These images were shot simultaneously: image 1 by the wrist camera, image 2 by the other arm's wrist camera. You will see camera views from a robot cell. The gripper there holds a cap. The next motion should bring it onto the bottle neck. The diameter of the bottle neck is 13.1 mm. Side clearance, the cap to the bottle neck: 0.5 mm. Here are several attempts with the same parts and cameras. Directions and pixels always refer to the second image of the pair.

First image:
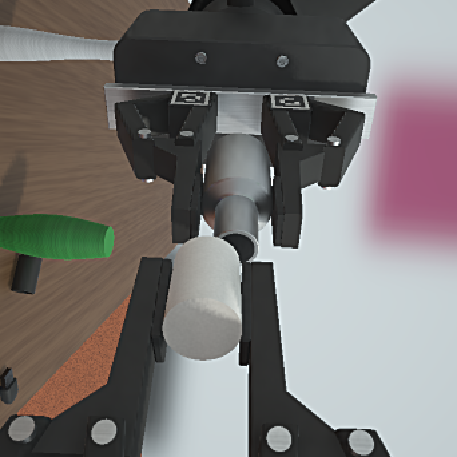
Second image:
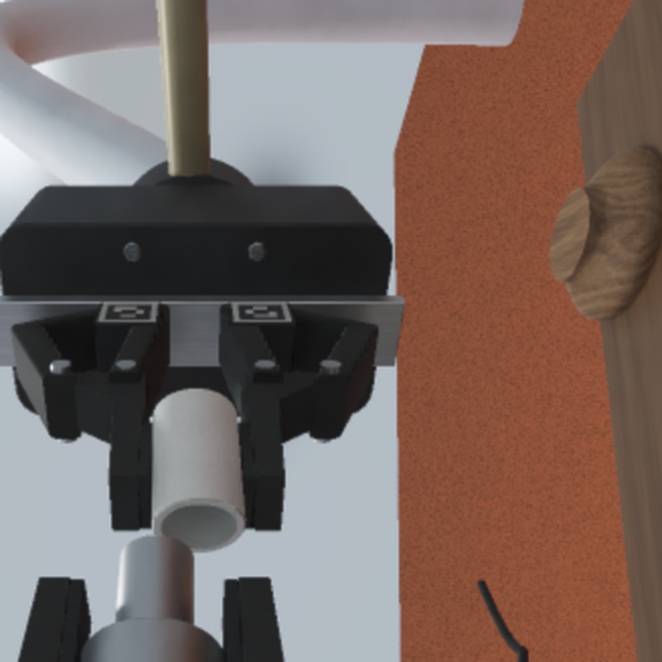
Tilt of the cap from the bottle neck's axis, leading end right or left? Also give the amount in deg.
right, 2°

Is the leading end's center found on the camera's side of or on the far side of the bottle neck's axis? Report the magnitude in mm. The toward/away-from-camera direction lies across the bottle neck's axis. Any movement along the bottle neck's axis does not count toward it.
camera's side, 0.4 mm

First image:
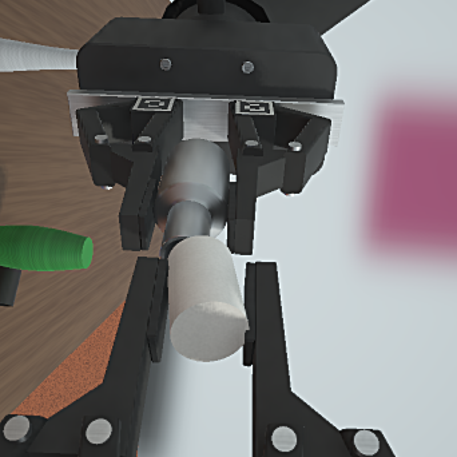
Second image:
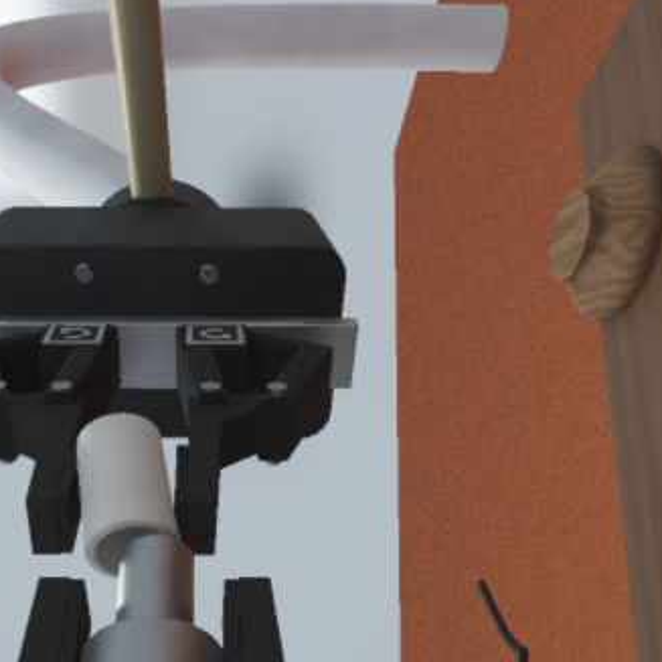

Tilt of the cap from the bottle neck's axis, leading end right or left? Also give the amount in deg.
right, 9°

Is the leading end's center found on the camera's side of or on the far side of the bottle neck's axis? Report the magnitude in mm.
far side, 0.9 mm

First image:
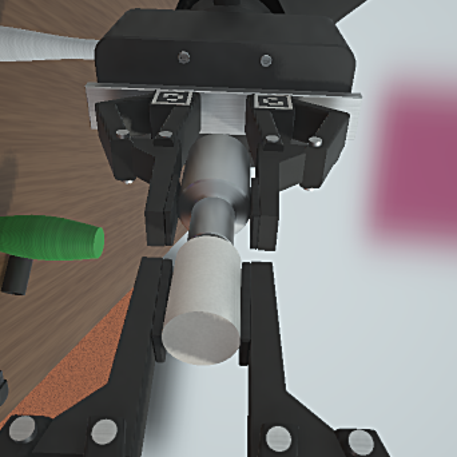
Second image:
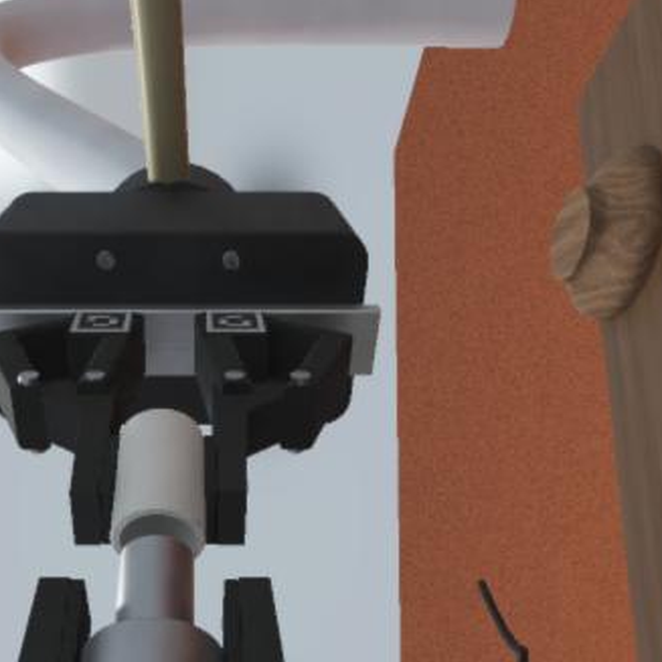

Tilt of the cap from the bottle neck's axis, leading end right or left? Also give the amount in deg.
0°

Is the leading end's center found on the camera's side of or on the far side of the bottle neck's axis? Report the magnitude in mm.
0.0 mm

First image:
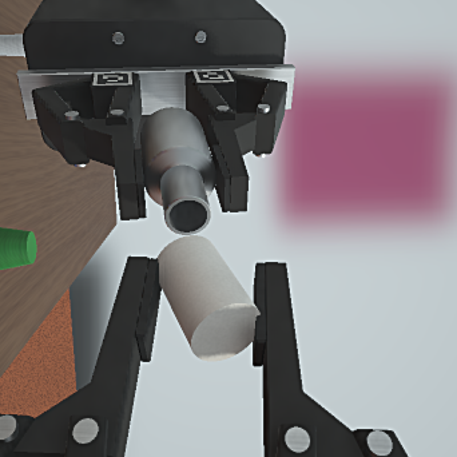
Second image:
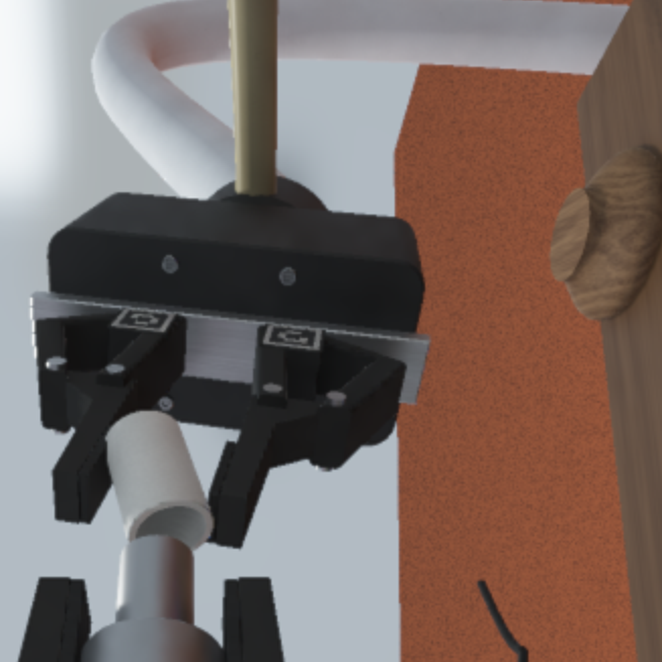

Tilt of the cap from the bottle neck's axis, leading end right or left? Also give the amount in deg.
right, 14°

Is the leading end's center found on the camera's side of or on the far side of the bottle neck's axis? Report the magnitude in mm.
far side, 6.2 mm

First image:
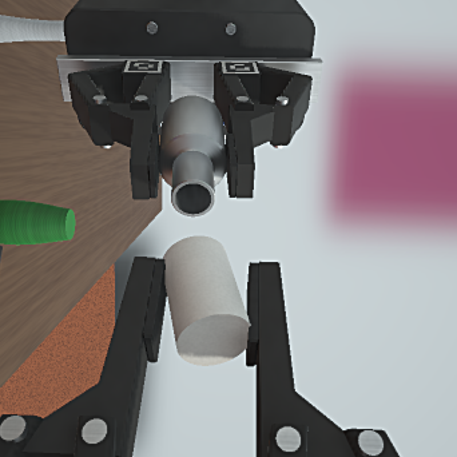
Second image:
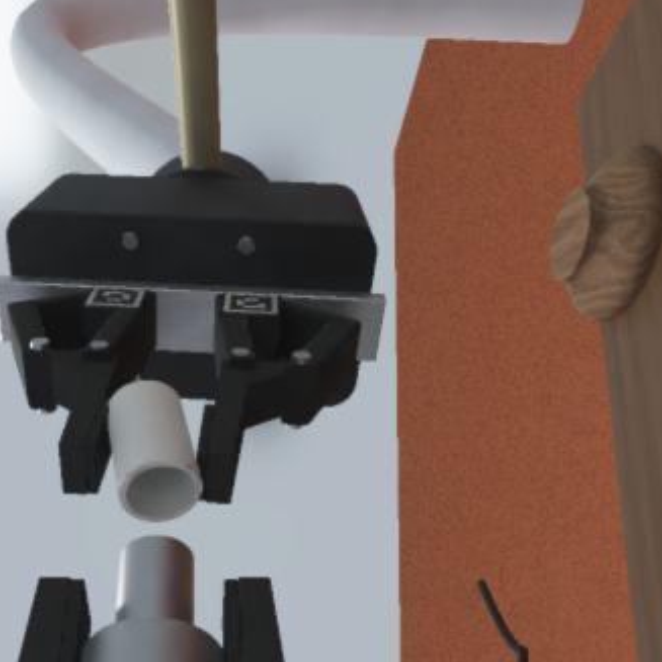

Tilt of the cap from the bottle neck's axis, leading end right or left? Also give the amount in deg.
right, 9°

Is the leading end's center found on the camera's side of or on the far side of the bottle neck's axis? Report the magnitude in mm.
far side, 5.3 mm

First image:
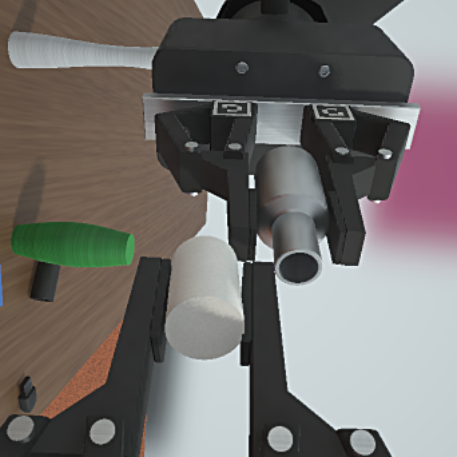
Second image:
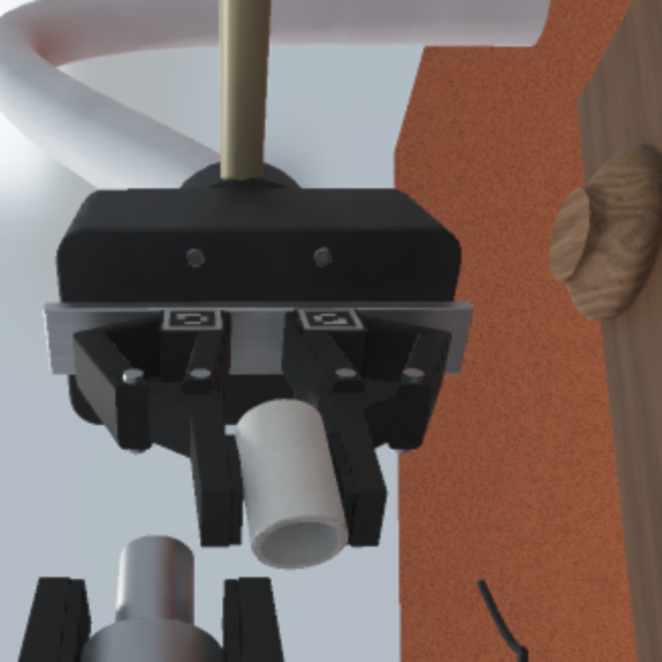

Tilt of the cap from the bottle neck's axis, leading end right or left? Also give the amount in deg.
right, 3°
